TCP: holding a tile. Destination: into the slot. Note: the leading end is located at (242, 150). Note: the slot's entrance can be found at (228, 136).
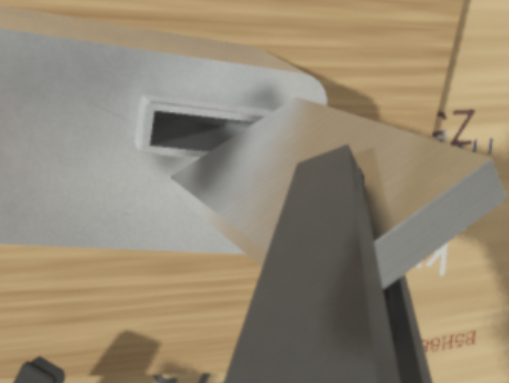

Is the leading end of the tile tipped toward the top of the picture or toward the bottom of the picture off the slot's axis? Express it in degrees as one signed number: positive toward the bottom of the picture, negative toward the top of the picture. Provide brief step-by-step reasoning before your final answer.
Leading end at (242, 150)
50 mm back along its center line: (356, 209)
If it were straight, that would be at (337, 238)
The difference has a component of 24.9 px toward the top of the picture
At about 6.11 px/mm, that's 24.9 / 6.11 = 4.1 mm
Its rear end leans asin(4.1 / 50) = 5° that way, so its leading end points toward the bottom of the picture
=> 5

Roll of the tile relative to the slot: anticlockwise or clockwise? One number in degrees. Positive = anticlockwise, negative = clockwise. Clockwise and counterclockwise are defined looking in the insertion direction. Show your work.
Across its leading end, its midline runs from (177, 191) to (303, 110)
Matched to the slot, that would run from (167, 143) to (310, 156)
So it's rolled about 37° anticlockwise
=> 37

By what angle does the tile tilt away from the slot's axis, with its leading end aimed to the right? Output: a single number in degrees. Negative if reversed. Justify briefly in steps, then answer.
Leading end at (242, 150)
50 mm back along its center line: (356, 209)
If it were straight, that would be at (337, 238)
The difference has a component of 19.5 px to the right
At about 6.13 px/mm, that's 19.5 / 6.13 = 3.2 mm
Its rear end leans asin(3.2 / 50) = 4° that way, so its leading end points to the left
=> -4

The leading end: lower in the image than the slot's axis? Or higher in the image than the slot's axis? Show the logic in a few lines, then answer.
Leading end at (242, 150), slot at (228, 136)
Gap along the axis ≈ 3.0 mm
Pushed straight in, it lands at (238, 146)
Its miss has a component of 10.8 px toward the bottom of the picture
Scale that way ≈ 4.71 px/mm
Offset = 10.8 / 4.71 = 2.3 mm
=> Lower
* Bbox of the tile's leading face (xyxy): [169, 96, 310, 205]
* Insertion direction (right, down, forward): [-0.41, -0.34, 0.85]
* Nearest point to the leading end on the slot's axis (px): (232, 140)
